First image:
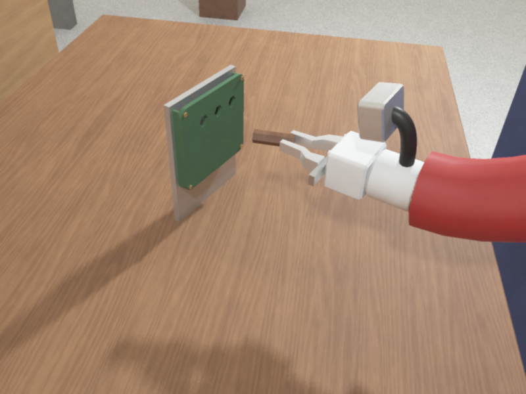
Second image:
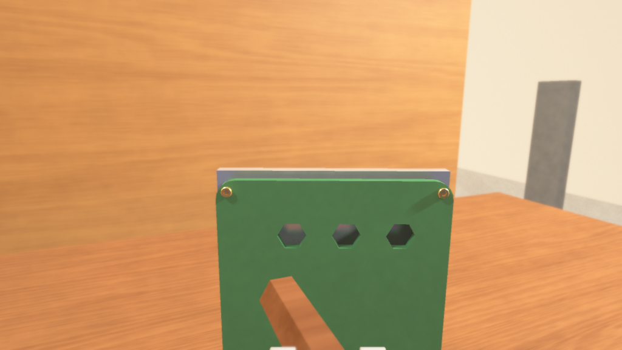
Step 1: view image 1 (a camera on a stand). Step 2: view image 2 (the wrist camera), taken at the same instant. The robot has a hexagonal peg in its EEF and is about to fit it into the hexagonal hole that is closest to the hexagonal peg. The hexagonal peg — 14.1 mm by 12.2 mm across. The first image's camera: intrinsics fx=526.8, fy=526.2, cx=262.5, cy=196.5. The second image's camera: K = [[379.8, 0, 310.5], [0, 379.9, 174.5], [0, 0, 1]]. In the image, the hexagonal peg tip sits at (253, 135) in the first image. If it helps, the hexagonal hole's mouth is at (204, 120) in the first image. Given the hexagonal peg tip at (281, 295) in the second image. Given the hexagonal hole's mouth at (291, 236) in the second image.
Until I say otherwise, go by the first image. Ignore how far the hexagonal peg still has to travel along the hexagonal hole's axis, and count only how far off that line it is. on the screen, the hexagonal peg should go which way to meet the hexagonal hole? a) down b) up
a
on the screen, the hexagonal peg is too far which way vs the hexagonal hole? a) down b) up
b
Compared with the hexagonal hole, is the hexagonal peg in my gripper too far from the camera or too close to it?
It's too close to the camera.
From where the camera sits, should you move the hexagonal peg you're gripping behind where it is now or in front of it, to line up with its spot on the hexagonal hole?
Behind
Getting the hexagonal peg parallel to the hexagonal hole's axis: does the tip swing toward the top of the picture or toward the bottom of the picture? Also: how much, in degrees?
up, 12°
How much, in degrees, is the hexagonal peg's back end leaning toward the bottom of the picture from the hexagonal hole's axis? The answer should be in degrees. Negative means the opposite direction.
-12
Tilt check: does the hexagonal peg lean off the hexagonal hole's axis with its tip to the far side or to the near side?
near side
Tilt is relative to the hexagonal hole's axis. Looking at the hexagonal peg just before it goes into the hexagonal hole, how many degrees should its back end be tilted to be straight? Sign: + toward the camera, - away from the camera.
+18°
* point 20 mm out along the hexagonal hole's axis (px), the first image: (219, 126)
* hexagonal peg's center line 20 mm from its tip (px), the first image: (272, 138)
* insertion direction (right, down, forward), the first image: [-0.84, -0.36, 0.40]
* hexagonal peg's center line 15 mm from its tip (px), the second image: (296, 321)
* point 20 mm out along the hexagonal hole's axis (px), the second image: (289, 252)
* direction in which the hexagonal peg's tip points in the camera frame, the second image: [-0.36, -0.20, 0.91]
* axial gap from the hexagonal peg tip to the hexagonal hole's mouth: 63.6 mm
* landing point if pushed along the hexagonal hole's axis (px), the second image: (291, 227)
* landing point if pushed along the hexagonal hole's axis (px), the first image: (203, 117)
